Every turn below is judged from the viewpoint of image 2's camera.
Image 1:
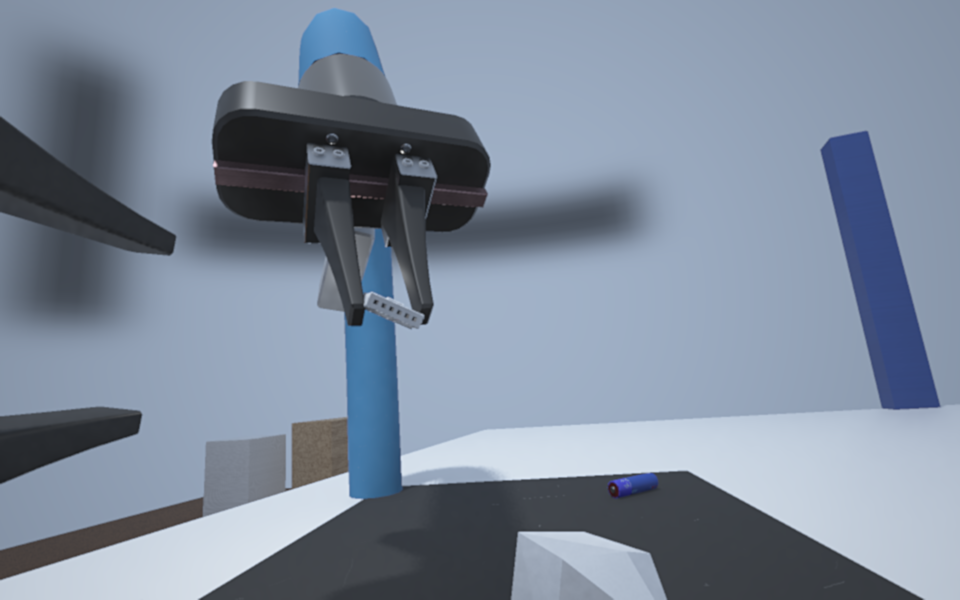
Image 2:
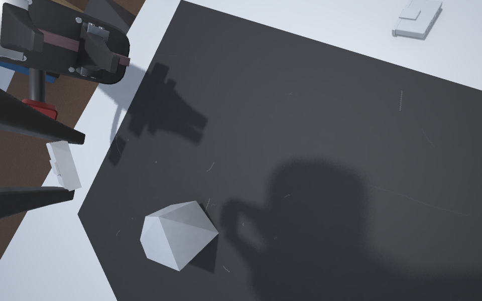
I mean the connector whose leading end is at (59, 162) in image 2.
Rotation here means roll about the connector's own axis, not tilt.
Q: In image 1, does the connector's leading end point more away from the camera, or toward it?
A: toward

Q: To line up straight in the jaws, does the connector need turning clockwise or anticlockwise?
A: clockwise

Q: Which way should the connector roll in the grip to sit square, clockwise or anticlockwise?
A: clockwise
